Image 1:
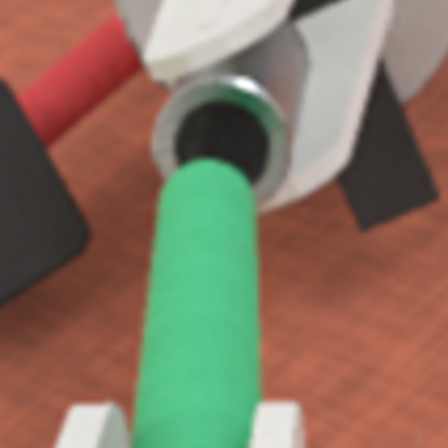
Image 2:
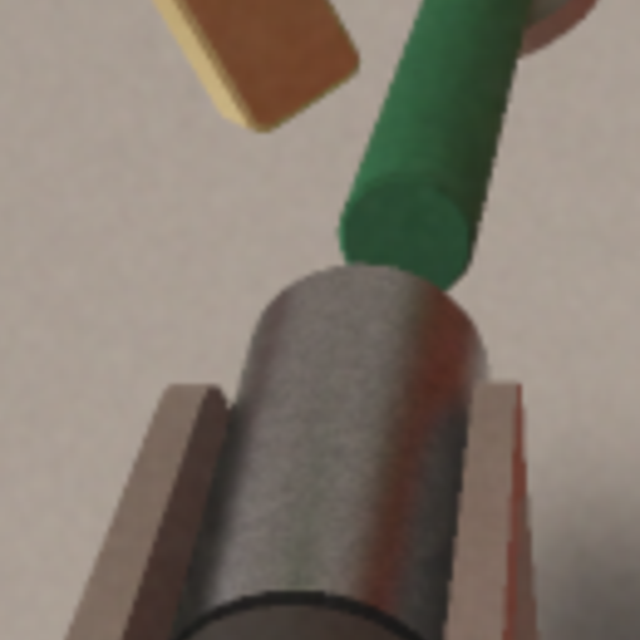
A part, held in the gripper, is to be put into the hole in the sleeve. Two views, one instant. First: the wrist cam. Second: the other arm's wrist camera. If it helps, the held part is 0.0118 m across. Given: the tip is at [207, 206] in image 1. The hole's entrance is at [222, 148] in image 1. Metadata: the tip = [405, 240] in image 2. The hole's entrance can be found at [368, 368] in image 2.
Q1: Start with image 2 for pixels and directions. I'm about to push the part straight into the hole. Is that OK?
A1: Not yet. Tilt the part's back end 3 deg left and 4 deg towards the camera, pivoting on its tip. Move the part 1 mm left and 1 mm away from the camera. Then push it straight in.
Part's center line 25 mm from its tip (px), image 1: [204, 278]
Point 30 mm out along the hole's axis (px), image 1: [197, 222]
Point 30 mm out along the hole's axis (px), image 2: [400, 190]
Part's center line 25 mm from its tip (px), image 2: [437, 134]
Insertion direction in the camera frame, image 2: [-0.05, 0.60, -0.80]
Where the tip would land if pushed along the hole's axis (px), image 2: [385, 361]
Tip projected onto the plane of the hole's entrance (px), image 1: [222, 159]
